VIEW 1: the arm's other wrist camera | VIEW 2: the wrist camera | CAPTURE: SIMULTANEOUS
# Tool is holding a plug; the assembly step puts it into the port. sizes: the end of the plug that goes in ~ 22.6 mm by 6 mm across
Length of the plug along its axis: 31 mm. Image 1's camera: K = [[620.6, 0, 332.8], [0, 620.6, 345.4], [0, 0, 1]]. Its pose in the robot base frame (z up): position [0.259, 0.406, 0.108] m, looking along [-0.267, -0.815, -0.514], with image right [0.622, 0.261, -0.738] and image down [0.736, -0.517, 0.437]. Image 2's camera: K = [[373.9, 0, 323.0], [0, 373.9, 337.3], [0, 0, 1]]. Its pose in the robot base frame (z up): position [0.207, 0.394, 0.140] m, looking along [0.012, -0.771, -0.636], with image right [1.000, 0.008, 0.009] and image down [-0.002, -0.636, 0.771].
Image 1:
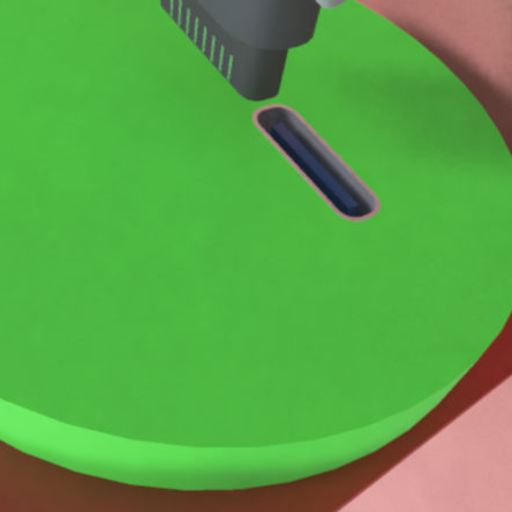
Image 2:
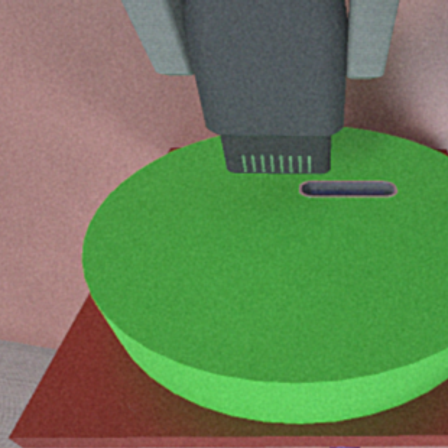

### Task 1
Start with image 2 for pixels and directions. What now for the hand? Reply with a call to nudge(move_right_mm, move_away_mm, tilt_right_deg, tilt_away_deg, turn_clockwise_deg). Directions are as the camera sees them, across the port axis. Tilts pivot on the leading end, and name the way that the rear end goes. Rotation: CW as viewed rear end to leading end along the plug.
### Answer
nudge(16.0, 6.8, 0, 0, -1)
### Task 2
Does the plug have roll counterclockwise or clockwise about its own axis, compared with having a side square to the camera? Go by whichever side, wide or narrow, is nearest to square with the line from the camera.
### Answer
Clockwise
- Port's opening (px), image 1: (315, 160)
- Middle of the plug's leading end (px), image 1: (218, 47)
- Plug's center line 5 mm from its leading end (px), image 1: (222, 11)
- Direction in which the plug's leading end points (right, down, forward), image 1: [-0.26, 0.52, 0.82]
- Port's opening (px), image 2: (347, 188)
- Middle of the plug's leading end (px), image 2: (279, 167)
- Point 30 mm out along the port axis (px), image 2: (357, 37)
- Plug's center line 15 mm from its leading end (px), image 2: (272, 88)
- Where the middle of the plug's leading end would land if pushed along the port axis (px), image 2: (282, 203)
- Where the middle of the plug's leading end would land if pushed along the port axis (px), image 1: (211, 101)
